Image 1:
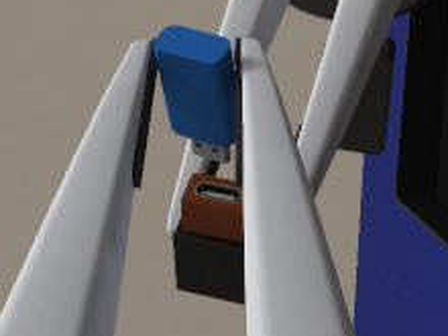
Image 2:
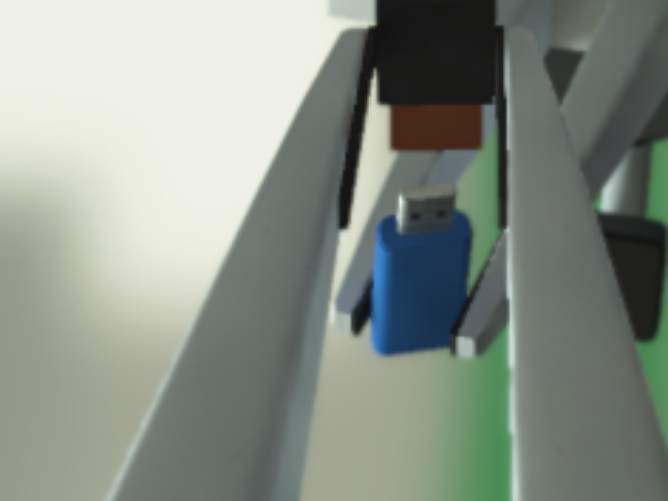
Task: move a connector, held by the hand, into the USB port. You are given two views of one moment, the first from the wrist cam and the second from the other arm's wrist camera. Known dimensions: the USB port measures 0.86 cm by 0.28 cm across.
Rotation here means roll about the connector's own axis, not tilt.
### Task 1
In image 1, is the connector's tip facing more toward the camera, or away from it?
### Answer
away
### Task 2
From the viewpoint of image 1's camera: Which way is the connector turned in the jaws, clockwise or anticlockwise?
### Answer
clockwise
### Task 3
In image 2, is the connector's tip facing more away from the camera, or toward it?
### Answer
toward
